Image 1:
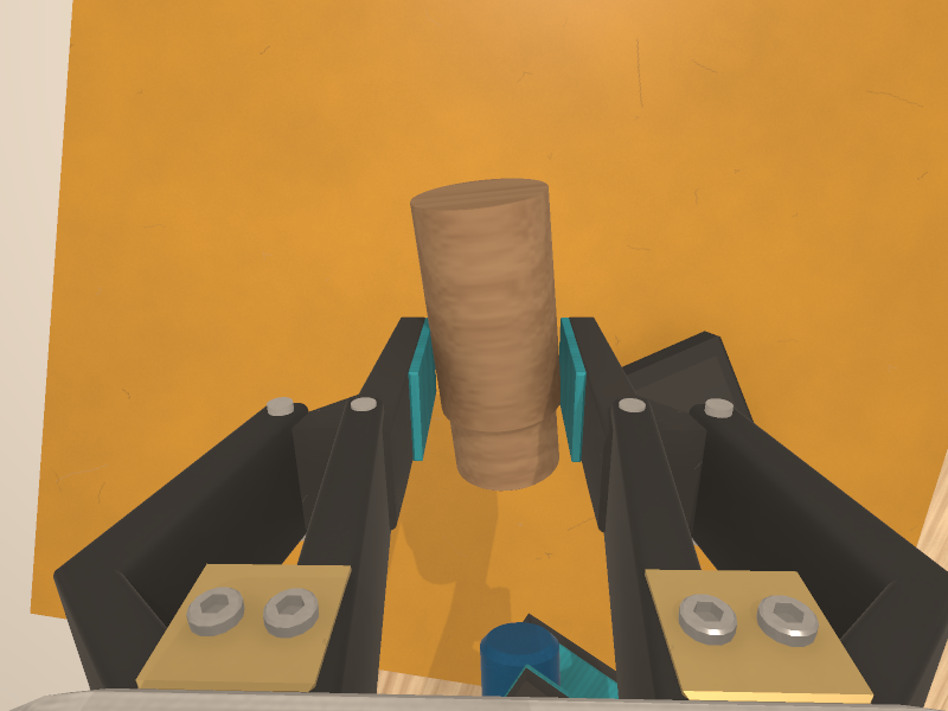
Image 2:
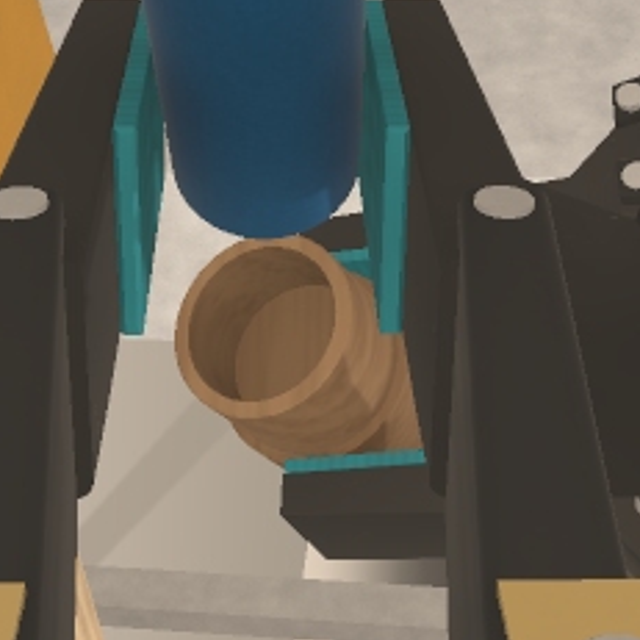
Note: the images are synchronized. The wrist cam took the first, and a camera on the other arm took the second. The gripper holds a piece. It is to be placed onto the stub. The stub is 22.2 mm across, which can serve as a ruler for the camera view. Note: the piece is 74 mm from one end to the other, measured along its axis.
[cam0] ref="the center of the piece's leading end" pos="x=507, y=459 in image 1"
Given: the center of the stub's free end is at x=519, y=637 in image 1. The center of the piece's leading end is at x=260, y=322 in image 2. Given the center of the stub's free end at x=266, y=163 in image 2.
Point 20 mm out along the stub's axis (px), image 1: x=516, y=567
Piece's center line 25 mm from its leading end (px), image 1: x=499, y=380
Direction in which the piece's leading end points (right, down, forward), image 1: [0.11, 0.90, 0.42]
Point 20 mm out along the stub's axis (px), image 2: x=272, y=239
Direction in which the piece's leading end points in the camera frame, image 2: [-0.40, -0.46, -0.79]
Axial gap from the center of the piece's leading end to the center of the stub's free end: 50 mm
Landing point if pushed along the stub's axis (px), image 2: x=243, y=151
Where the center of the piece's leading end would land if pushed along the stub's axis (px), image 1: x=513, y=632
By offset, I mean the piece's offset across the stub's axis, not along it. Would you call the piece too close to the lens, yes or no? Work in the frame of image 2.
No
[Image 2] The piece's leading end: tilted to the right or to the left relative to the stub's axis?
Left
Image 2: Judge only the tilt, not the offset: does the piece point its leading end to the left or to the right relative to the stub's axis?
Left
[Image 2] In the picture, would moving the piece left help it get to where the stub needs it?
No
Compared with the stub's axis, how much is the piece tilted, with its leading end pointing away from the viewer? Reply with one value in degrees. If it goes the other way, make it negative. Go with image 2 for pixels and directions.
-1
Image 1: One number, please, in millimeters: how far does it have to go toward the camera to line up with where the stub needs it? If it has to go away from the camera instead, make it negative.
+3 mm
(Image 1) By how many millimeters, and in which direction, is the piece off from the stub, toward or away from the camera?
3 mm away from the camera
